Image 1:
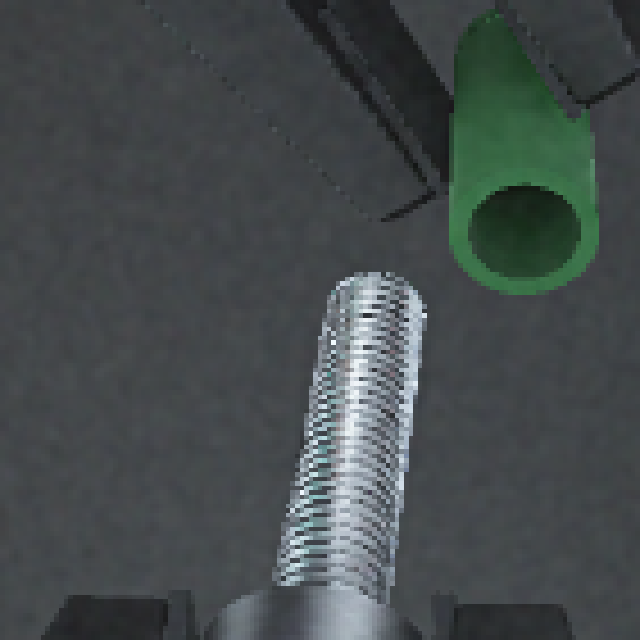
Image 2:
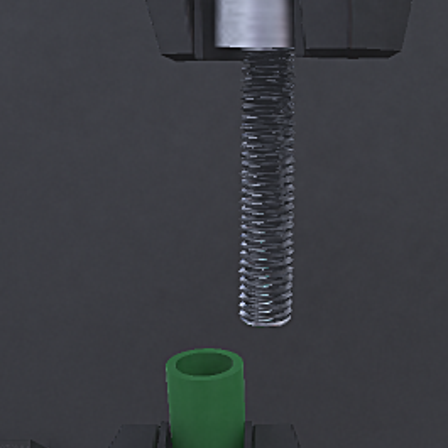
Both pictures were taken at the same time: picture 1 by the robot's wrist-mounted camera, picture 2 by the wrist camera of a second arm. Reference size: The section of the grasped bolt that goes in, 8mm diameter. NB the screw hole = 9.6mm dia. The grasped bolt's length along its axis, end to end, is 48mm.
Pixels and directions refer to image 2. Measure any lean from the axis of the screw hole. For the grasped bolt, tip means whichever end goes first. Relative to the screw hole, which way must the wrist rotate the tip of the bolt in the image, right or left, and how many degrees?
Right, 2 degrees

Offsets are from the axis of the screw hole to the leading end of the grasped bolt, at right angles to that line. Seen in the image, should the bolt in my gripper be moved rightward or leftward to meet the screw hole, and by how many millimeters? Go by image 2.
Leftward, 10 mm

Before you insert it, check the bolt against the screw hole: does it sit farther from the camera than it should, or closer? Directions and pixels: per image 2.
Closer

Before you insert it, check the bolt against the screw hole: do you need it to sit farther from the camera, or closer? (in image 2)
Farther
